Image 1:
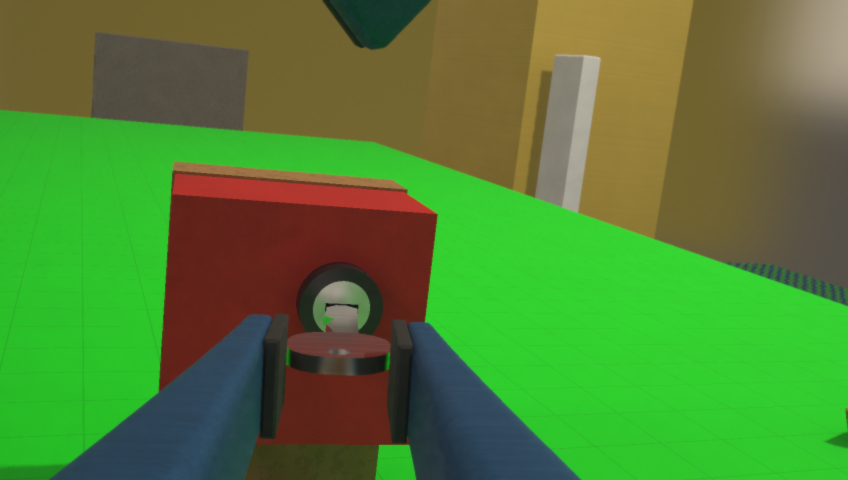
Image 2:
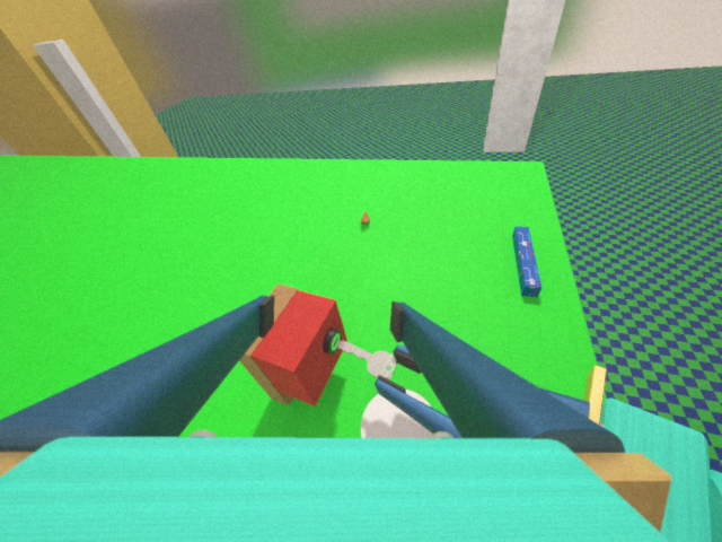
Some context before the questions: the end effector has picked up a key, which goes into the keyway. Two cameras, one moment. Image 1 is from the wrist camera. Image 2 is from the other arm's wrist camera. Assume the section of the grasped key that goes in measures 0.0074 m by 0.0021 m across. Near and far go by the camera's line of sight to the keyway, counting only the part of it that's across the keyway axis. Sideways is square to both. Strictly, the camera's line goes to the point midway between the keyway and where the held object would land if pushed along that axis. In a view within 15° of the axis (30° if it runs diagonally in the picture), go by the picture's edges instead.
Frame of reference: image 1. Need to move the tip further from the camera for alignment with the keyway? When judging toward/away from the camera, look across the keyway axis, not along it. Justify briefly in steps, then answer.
Image 1: tip at [341, 310], keyway at [341, 309]
Image 2: tip at [338, 343], keyway at [335, 342]
Let g be the gap along the axis, d the offset away from image 1's camera, and s the offset to the right in image 1
s ≈ -0.3 mm
In image 1 it looks 0.1 mm out along the axis: 0.32 g + 0.95 d = 0.1
In image 2 it looks 2.3 mm out along the axis: 0.93 g + 0.37 d - 0.05 s = 2.3
Solving: g = 2.8 mm, d = -0.8 mm
Answer: yes
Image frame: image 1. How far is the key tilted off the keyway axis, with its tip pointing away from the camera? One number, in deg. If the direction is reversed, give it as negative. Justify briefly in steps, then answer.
Tip at [341, 310]
30 mm back along its center line: [339, 340]
If it were straight, that would be at [365, 352]
The difference has a component of 22.0 px nearer to the camera
At about 4.76 px/mm, that's 22.0 / 4.76 = 4.6 mm
Its back end leans asin(4.6 / 30) = 9° that way, so its tip points further from the camera
Answer: +9
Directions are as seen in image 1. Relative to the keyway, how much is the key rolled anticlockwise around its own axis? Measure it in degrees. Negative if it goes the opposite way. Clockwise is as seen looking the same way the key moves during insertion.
+2
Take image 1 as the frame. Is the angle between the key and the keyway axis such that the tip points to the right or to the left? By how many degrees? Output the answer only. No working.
right, 6 degrees
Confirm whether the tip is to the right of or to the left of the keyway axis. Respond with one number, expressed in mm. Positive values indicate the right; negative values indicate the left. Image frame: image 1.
-0.3
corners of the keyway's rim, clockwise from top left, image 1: [325, 303], [358, 304], [357, 314], [324, 313]
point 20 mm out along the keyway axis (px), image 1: [356, 335]
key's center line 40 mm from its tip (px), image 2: [383, 365]
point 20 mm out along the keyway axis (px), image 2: [359, 349]
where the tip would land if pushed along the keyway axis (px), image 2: [335, 342]
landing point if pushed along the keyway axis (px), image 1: [339, 306]
